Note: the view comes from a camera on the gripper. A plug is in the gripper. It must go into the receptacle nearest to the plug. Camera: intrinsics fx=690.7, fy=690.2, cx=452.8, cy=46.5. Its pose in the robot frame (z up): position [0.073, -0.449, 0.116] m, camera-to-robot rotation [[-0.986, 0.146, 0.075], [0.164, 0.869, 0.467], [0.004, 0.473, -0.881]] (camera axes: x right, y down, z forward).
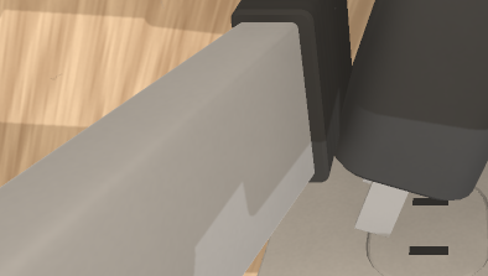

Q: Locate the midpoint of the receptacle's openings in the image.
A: x=429, y=225

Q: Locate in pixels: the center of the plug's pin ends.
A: x=374, y=207

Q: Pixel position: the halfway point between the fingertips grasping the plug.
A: x=450, y=14

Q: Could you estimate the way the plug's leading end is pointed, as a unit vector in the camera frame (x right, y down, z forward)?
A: [-0.35, 0.83, 0.43]

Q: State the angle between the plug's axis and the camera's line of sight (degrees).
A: 50°

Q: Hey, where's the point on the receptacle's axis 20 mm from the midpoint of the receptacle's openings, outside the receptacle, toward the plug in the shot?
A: x=428, y=134

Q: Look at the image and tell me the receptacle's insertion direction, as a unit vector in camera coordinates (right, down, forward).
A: [0.00, 0.88, 0.47]

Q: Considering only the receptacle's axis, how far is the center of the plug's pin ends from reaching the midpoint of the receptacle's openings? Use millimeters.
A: 2 mm

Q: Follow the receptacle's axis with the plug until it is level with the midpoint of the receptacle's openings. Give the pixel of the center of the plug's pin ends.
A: x=375, y=216

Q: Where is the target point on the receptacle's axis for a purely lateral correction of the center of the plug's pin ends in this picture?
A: x=429, y=215

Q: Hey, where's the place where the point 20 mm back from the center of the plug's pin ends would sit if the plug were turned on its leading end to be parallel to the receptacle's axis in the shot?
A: x=368, y=116

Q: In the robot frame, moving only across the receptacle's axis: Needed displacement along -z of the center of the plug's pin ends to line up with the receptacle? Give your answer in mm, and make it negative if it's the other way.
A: -2

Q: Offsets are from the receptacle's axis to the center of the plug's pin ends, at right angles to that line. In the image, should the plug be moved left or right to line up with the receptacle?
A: Right

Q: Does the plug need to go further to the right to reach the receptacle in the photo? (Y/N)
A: Y

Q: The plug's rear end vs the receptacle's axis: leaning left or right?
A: right

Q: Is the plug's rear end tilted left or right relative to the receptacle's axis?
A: right

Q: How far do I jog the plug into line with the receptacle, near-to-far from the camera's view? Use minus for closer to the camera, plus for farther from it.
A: -3 mm

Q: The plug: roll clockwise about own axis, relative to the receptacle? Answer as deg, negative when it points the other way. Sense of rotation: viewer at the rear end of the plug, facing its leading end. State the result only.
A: 0

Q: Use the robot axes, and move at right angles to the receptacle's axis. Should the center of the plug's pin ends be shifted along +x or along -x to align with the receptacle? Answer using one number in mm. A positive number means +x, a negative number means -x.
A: -10

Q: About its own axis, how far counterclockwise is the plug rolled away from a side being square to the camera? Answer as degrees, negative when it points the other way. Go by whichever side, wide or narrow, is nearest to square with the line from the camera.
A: 10

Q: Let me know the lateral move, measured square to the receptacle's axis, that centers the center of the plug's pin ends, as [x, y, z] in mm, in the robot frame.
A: [-9.9, 1.7, 2.2]

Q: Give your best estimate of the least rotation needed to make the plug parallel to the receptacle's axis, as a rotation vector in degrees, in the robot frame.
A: [-1, 0, 20]

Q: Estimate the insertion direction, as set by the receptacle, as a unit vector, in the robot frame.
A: [0.17, 0.99, 0.00]
